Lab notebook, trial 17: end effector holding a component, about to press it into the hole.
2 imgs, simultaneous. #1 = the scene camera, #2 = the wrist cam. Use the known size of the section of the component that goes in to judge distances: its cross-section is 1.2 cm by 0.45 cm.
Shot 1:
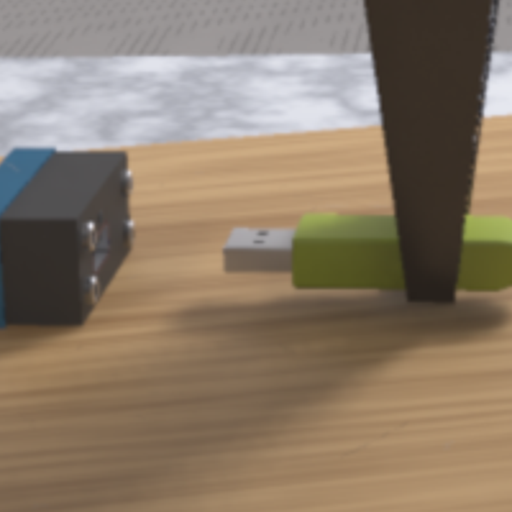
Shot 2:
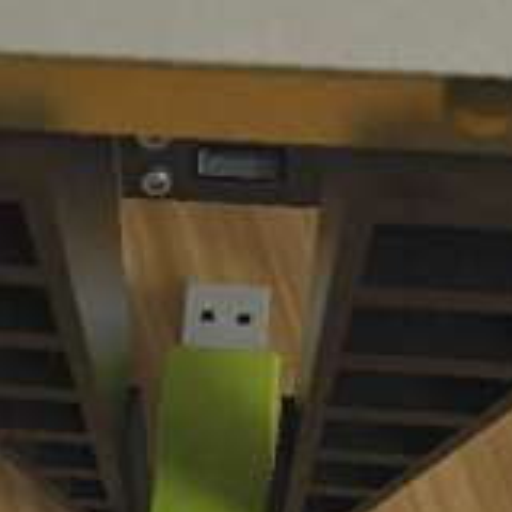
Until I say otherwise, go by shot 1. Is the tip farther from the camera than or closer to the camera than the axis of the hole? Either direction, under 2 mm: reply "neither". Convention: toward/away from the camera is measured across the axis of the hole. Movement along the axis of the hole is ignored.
neither
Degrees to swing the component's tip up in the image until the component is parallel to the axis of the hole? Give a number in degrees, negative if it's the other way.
0
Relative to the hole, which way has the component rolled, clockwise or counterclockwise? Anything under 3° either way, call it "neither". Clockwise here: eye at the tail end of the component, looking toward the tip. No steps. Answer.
neither
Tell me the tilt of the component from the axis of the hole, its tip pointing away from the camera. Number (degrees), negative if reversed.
0
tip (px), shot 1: [228, 250]
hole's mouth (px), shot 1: [100, 247]
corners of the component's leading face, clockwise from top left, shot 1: [233, 227], [233, 252], [223, 272], [222, 247]
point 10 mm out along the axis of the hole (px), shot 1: [157, 248]
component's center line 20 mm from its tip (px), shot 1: [343, 251]
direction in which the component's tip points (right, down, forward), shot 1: [-0.98, -0.04, 0.17]
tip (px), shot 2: [228, 293]
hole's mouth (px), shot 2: [239, 163]
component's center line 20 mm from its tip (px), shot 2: [217, 415]
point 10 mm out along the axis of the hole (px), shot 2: [234, 220]
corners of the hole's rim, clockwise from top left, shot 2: [198, 148], [282, 152], [280, 178], [198, 174]
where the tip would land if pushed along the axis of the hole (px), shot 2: [240, 164]
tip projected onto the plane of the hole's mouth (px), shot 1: [101, 248]
